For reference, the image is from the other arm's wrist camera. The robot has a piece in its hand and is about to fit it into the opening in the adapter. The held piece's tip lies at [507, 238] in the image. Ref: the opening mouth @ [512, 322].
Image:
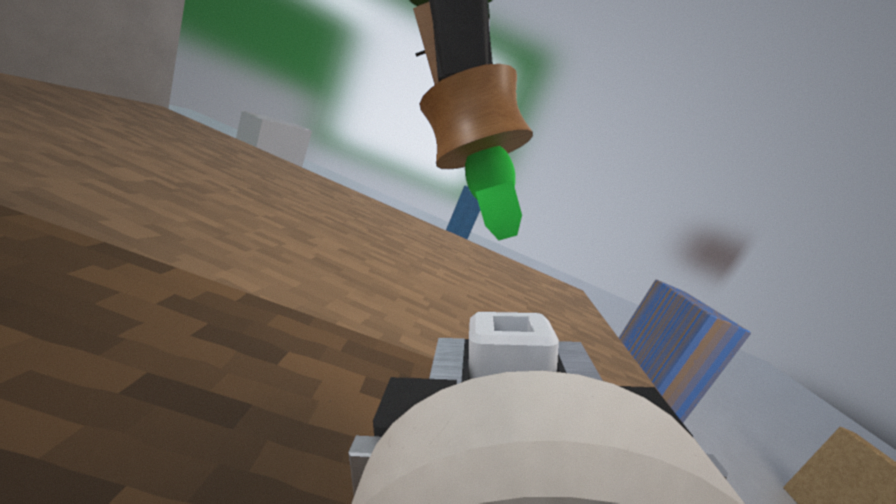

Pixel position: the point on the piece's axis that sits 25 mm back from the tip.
[489, 171]
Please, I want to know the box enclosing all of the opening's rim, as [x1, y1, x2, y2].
[492, 314, 534, 331]
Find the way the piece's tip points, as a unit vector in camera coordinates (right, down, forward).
[0.27, 0.96, 0.03]
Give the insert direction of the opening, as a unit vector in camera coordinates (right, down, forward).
[0.00, 0.98, 0.22]
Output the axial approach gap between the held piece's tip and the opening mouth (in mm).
31.6
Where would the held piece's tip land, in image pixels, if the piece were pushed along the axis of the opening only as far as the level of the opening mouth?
[505, 318]
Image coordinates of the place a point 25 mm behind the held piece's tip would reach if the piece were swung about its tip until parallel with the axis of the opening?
[509, 167]
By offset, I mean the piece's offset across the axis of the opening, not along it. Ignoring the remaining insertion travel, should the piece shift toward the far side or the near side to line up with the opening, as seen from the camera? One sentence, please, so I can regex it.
It should shift toward the near side.
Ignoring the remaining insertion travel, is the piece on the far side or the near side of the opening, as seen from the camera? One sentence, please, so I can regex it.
It is on the far side.
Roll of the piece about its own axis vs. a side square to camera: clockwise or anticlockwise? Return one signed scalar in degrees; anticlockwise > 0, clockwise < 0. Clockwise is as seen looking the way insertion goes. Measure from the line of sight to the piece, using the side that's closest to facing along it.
2.2
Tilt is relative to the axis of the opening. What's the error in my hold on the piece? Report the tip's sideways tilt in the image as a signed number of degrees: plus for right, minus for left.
17.1°
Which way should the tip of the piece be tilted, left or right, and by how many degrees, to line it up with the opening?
Left, 17.1 degrees
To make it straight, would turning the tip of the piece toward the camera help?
No
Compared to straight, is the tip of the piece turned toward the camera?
Yes
